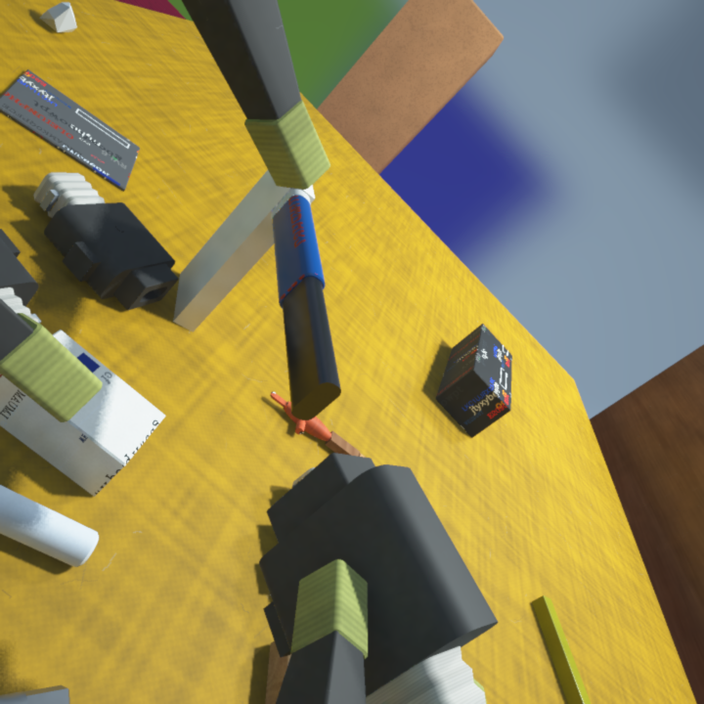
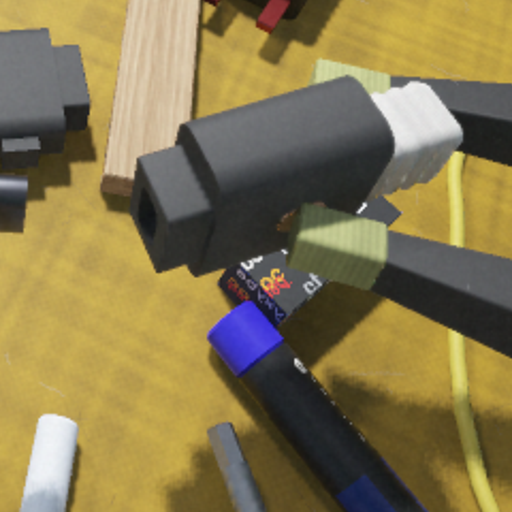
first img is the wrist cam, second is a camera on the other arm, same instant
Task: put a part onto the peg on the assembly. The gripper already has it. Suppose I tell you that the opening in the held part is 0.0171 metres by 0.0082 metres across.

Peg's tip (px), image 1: (316, 402)
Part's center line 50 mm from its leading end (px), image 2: (355, 153)
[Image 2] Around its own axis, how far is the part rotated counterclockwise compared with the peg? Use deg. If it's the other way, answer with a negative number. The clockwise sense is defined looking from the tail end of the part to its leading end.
-2
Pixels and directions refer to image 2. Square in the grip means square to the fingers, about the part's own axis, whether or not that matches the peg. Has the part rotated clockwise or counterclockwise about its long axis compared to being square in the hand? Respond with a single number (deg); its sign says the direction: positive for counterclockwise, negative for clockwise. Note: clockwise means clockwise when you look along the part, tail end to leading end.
10
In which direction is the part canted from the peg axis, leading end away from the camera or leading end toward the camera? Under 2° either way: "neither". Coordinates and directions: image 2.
Toward
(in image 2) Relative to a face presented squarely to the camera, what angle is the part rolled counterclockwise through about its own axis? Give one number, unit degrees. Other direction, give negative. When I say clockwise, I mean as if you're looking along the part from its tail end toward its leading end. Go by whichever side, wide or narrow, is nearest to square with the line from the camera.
-23
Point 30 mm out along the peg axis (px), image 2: (166, 212)
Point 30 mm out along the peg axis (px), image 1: (327, 489)
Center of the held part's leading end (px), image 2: (147, 217)
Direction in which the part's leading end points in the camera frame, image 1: [-0.42, -0.73, 0.54]
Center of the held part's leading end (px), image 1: (319, 484)
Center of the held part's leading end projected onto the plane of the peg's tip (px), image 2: (24, 210)
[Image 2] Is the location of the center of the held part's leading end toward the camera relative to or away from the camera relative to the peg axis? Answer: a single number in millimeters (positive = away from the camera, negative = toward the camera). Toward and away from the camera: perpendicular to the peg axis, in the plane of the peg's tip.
3
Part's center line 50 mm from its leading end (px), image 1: (413, 689)
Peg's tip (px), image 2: (25, 204)
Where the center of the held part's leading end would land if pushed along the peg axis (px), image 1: (310, 408)
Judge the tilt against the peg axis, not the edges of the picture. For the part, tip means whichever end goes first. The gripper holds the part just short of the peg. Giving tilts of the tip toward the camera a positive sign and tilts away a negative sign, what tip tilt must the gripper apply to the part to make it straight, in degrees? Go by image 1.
-12°
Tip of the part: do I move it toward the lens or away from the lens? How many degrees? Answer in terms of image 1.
Away from the lens, 12°
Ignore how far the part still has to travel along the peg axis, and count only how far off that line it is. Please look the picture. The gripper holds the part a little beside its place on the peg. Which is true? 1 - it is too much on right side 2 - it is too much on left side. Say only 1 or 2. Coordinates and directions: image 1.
2
